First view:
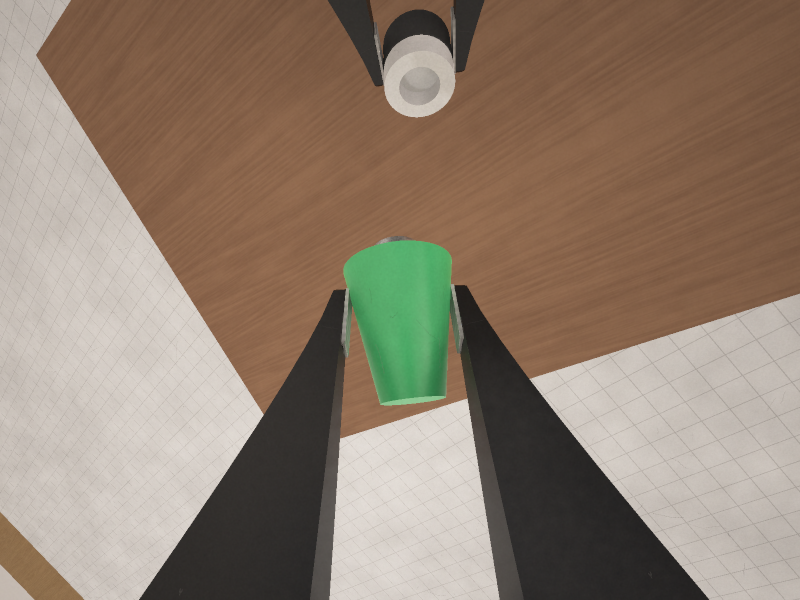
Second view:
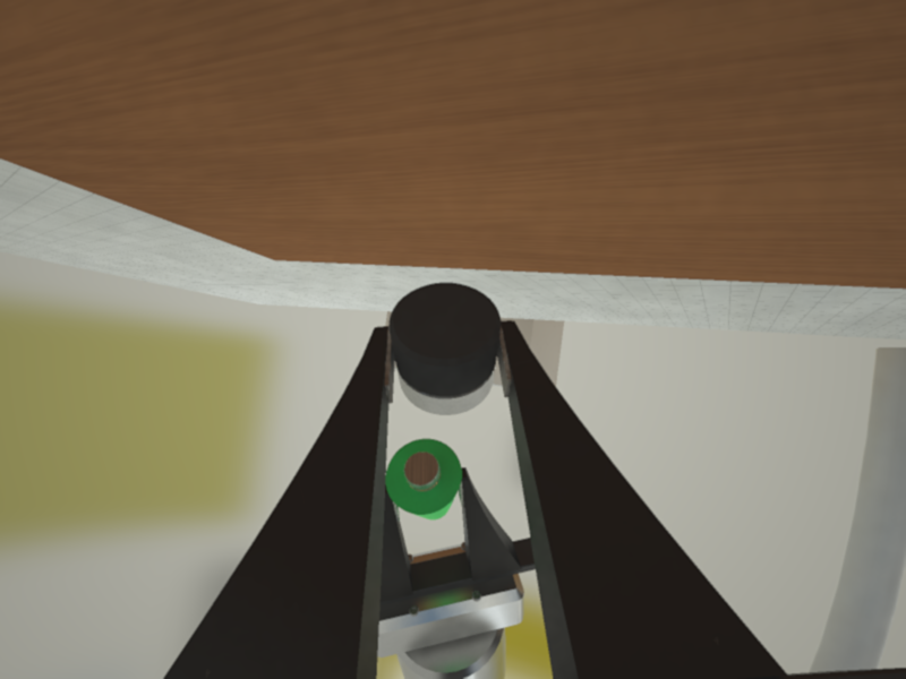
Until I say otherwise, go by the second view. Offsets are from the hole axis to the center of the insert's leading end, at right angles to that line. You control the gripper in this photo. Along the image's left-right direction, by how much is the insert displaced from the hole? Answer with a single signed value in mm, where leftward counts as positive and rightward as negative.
+12 mm

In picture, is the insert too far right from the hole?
No

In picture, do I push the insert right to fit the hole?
Yes

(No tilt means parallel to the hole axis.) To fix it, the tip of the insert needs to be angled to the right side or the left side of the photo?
It needs to be angled to the right side.
